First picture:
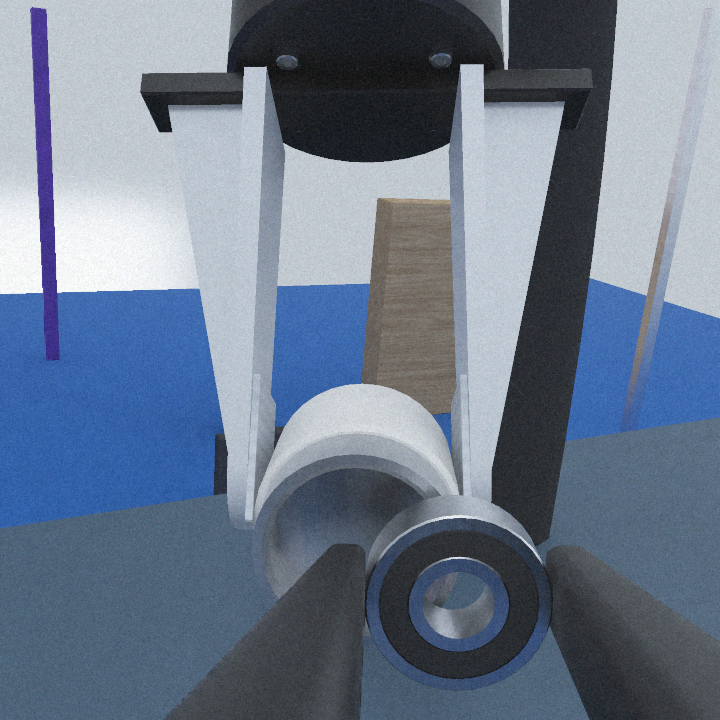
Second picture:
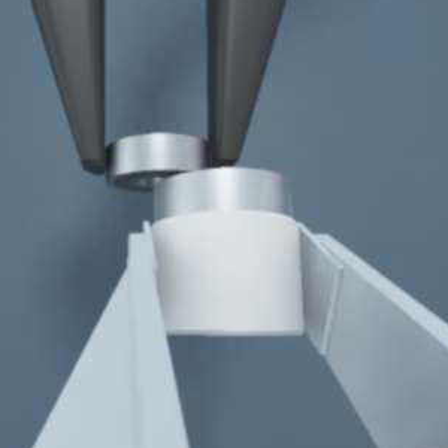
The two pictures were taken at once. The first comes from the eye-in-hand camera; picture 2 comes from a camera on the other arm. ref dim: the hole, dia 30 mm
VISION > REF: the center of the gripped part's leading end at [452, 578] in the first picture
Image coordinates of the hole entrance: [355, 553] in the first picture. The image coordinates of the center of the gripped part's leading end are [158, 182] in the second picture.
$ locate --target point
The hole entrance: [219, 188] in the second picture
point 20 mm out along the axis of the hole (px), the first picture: [350, 619]
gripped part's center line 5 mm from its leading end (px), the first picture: [455, 592]
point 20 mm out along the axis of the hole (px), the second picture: [217, 118]
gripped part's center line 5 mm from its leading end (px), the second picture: [157, 164]
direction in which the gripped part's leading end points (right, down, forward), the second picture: [0.01, 1.00, -0.08]
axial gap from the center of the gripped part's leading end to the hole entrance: 0.27 cm
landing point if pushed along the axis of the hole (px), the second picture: [158, 191]
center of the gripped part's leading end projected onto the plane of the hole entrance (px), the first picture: [451, 570]

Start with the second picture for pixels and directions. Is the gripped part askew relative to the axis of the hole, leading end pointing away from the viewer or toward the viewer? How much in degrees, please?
4° away

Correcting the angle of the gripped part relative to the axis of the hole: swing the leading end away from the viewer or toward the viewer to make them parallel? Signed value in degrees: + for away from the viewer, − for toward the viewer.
-4

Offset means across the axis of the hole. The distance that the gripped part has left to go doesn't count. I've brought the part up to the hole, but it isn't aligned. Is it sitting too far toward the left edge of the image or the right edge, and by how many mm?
The left edge, 16.6 mm

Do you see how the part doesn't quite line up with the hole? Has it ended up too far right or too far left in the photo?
It's ended up too far left.

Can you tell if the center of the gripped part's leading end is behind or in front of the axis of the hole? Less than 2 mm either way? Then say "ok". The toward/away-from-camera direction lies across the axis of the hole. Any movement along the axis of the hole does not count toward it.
ok

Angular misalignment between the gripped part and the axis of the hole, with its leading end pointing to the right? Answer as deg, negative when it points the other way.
0
